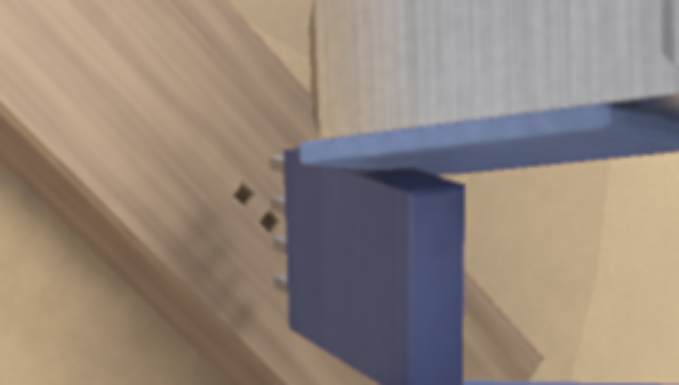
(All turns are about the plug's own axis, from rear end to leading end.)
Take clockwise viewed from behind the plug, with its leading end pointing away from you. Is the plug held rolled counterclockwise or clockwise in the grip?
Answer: Counterclockwise
